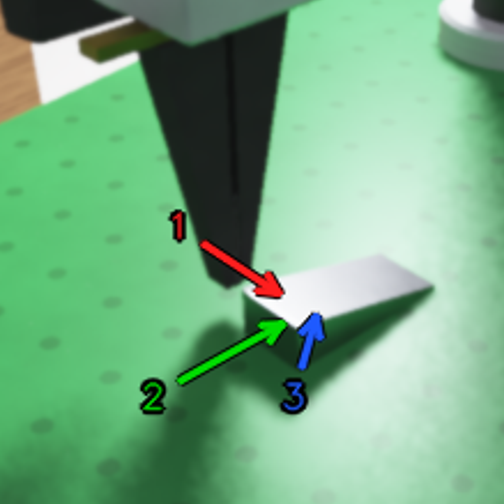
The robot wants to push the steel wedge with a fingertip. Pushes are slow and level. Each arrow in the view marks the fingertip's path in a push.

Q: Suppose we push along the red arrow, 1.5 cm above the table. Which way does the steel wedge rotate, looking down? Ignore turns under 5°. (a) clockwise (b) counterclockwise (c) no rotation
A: b

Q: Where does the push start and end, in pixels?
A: From [204, 244] to [278, 293]
